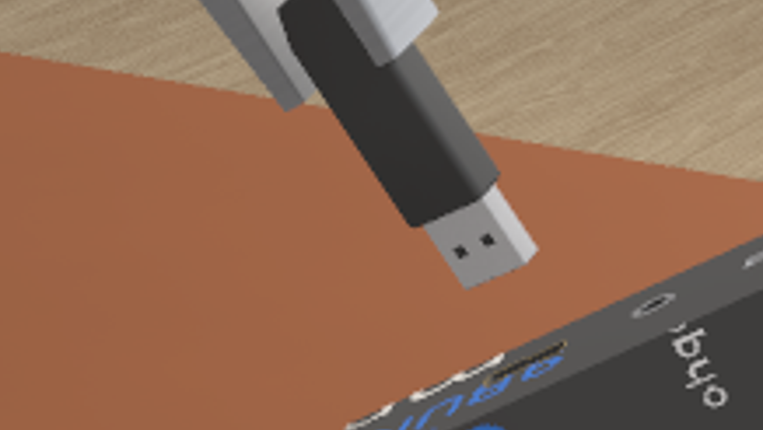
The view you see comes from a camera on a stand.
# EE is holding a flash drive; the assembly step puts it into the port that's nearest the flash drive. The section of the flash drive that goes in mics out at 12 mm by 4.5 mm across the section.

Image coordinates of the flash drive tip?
(502, 270)

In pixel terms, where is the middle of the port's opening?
(524, 363)

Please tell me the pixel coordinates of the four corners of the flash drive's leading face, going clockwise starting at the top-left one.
(478, 275), (539, 249), (526, 265), (465, 291)

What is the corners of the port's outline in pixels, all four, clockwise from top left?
(490, 375), (565, 341), (559, 352), (484, 386)

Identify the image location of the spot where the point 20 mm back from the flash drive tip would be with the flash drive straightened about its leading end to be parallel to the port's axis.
(436, 149)

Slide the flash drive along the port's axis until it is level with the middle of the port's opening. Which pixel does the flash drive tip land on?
(545, 350)

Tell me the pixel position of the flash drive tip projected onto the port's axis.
(481, 283)

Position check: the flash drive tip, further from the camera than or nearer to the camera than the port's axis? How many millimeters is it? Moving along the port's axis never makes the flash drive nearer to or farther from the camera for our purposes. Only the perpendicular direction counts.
Hard to tell from this view: probably between 1 mm nearer and 10 mm further. I'd look again from closer, or from another side.

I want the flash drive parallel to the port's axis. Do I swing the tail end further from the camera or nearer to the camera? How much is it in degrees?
3° further

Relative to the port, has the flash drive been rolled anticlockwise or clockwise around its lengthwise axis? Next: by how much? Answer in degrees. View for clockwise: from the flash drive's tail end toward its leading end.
19° clockwise

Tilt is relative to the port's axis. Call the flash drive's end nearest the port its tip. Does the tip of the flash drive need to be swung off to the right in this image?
No.
